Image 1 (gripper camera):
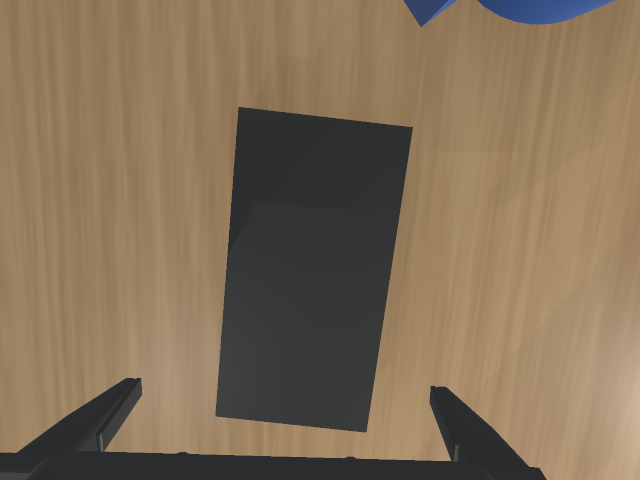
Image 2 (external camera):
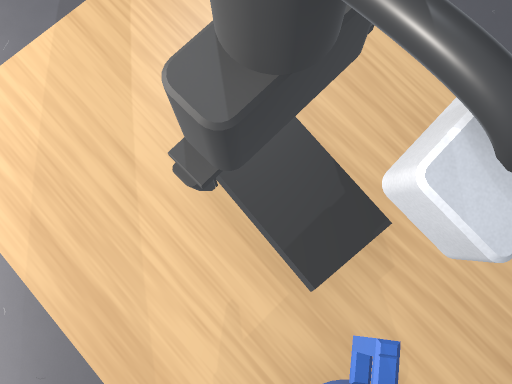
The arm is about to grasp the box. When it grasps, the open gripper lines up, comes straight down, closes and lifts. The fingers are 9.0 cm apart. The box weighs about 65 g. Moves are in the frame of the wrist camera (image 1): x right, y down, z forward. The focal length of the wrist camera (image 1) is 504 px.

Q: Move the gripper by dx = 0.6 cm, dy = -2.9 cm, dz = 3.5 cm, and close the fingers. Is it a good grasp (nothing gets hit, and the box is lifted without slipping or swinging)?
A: No.

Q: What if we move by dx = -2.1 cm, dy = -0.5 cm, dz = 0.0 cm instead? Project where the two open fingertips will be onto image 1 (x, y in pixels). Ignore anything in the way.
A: [74, 368] and [361, 376]

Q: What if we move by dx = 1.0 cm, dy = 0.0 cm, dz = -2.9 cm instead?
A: [141, 419] and [494, 428]

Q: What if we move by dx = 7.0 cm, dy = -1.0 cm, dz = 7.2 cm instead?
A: [351, 317] and [548, 322]

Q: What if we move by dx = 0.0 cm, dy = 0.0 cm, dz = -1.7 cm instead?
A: [120, 403] and [443, 412]
